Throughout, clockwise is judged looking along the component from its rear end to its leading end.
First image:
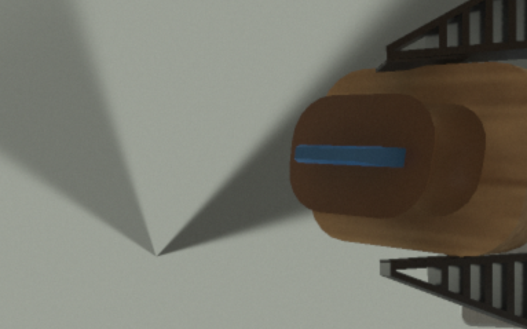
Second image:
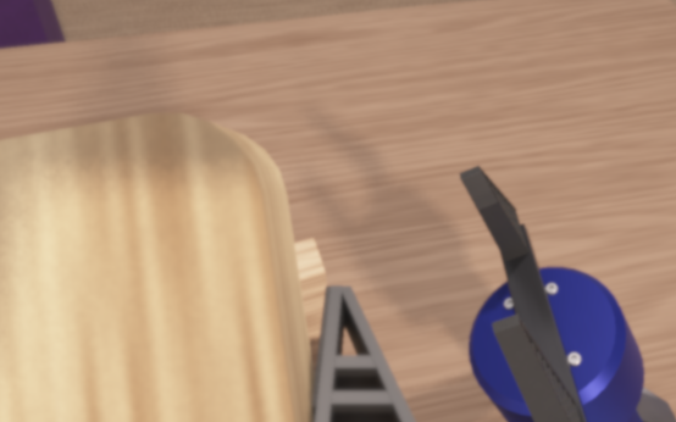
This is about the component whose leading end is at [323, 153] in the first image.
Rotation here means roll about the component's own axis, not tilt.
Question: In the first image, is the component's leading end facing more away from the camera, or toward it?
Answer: Toward
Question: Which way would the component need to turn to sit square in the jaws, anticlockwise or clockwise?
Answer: Clockwise
